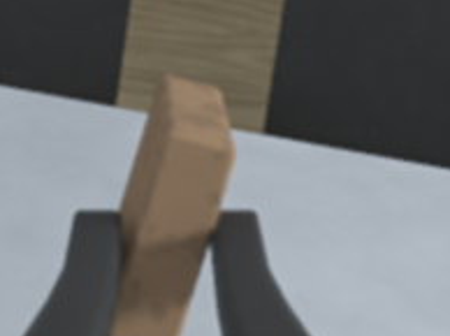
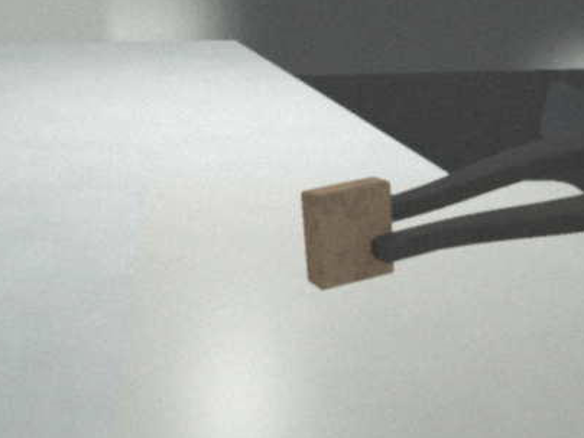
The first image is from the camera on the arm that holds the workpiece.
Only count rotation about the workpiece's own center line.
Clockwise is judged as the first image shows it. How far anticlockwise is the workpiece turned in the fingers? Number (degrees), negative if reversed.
-17
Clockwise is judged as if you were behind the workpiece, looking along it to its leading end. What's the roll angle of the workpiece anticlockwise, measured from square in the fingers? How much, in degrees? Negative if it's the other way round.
-17
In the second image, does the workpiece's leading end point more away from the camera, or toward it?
toward
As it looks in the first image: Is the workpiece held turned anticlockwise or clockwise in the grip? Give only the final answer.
clockwise
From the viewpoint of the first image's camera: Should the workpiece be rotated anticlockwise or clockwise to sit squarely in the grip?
anticlockwise
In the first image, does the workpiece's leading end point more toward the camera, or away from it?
away
